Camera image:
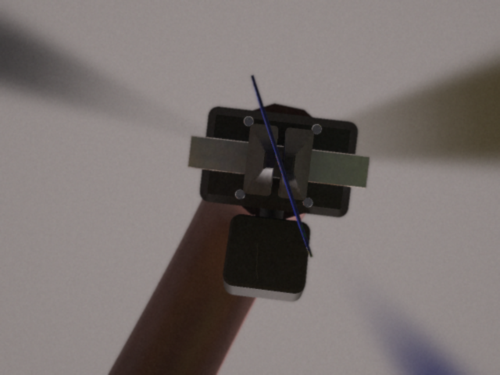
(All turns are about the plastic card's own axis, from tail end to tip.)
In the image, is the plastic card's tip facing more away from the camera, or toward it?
toward
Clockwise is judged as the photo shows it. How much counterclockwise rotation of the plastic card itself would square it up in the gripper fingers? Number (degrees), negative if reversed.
-25
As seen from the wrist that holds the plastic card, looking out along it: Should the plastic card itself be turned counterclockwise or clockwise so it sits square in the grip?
counterclockwise
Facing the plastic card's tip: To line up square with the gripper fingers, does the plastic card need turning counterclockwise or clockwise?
clockwise
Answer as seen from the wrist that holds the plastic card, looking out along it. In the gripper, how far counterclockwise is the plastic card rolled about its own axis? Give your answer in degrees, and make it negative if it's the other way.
-25
